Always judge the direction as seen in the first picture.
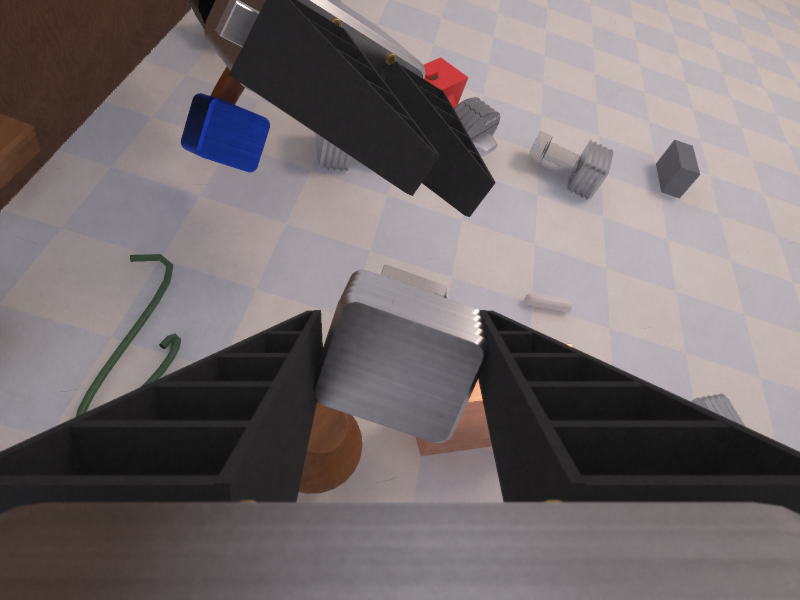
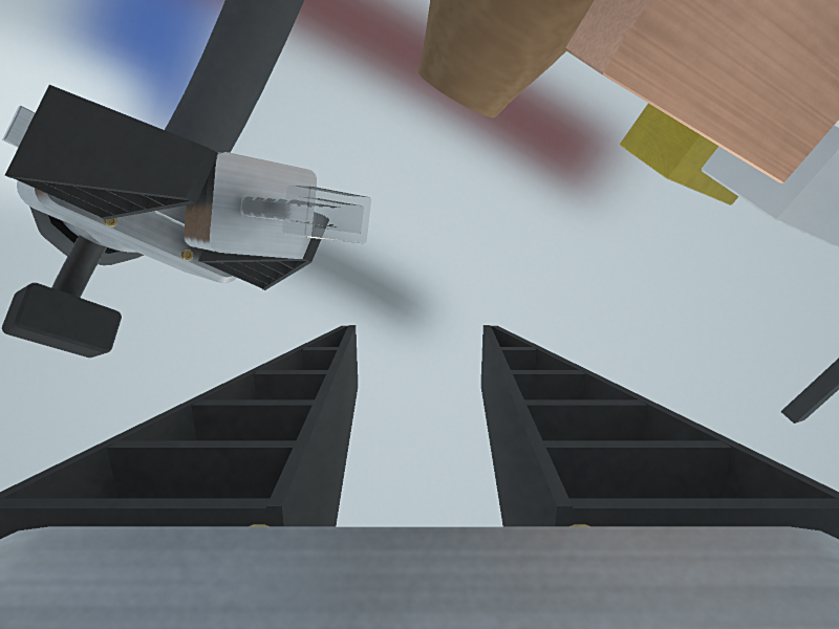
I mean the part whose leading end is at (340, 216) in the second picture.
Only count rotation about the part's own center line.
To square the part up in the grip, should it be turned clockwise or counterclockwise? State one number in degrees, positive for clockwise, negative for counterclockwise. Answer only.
-19.4
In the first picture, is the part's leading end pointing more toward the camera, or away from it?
Away
